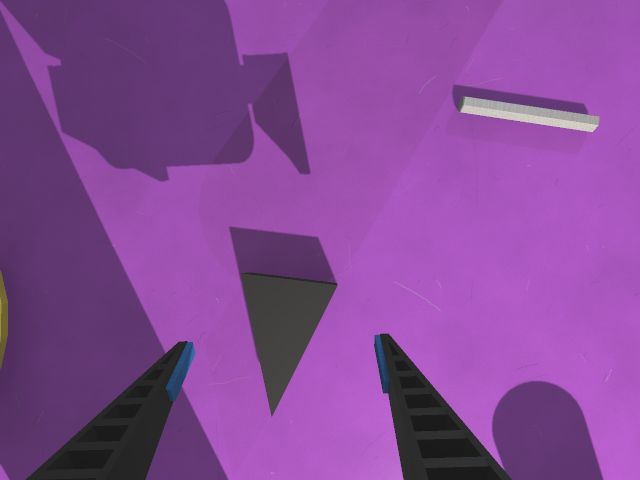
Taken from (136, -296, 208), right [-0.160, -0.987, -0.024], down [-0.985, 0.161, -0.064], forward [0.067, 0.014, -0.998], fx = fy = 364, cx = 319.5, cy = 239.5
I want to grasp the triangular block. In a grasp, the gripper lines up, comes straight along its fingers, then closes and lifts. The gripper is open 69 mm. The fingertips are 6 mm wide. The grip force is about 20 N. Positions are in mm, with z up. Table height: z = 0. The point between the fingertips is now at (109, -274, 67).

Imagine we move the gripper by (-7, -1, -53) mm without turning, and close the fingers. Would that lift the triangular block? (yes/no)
yes

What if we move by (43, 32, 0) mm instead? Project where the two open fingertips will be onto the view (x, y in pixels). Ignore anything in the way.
(98, 249) and (273, 241)
